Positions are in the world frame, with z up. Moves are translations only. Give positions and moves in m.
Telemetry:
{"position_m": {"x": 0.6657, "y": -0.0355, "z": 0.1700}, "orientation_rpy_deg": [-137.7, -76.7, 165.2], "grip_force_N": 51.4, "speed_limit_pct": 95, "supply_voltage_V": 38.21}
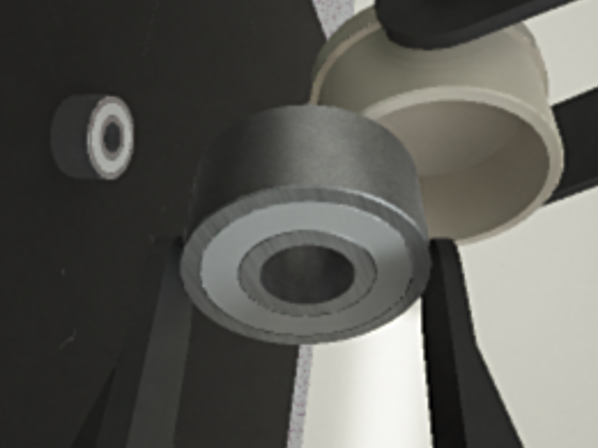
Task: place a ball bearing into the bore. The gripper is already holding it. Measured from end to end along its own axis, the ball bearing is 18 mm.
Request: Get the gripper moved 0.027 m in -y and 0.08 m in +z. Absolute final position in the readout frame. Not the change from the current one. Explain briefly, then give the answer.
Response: Now at {"x": 0.6657, "y": -0.0355, "z": 0.1700}
Move by {"x": 0.0000, "y": -0.0270, "z": 0.0800}
x: 0.6657 + 0.0000 = 0.6657
y: -0.0355 - 0.0270 = -0.0625
z: 0.1700 + 0.0800 = 0.2500
So: {"x": 0.6657, "y": -0.0625, "z": 0.2500}
